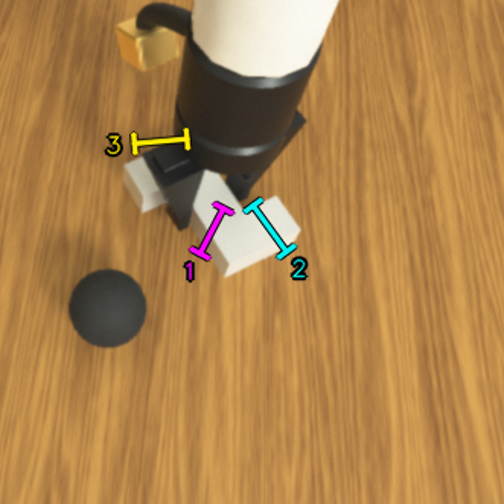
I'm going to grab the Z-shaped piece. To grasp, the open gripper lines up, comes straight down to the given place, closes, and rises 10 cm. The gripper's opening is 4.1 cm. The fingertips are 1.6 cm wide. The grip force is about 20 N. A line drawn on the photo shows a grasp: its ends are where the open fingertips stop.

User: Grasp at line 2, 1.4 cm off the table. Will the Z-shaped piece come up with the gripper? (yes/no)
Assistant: yes
